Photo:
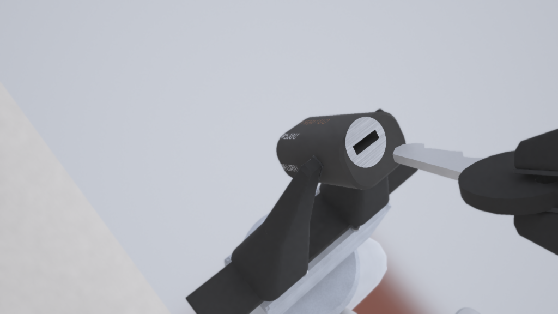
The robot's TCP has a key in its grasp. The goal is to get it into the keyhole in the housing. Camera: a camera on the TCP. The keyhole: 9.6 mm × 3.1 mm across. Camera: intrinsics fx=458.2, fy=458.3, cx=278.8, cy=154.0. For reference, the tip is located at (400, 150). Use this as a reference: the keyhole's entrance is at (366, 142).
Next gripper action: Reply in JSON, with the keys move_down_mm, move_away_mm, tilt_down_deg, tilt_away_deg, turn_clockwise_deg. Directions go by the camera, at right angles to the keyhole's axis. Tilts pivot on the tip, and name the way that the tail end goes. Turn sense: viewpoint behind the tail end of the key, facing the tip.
{"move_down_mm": -2.0, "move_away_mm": -3.3, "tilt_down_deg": -7, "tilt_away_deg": 6, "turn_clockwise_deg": -9}
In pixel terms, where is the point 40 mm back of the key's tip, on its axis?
(523, 180)
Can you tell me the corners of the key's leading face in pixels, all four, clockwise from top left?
(395, 147), (403, 144), (405, 152), (397, 155)
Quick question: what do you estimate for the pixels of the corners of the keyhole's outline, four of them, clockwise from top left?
(352, 146), (375, 129), (379, 138), (356, 155)
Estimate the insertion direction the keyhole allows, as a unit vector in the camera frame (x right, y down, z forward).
[-0.46, -0.03, 0.89]
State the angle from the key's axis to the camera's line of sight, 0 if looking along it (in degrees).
37 degrees
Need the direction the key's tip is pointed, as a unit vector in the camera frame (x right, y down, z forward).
[-0.36, -0.16, 0.92]
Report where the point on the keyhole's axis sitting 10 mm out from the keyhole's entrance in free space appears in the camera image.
(389, 142)
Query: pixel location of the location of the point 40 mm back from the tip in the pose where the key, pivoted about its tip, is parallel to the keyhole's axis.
(540, 154)
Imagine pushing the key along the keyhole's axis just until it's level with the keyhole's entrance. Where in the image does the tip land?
(374, 149)
